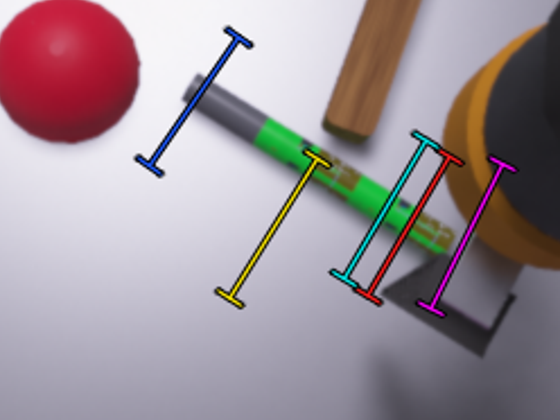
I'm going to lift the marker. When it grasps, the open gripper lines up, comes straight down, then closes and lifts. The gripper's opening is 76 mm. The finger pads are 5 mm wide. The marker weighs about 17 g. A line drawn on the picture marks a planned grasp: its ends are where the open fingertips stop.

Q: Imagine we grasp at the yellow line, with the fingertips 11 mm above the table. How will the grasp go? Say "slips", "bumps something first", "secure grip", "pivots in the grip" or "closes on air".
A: bumps something first
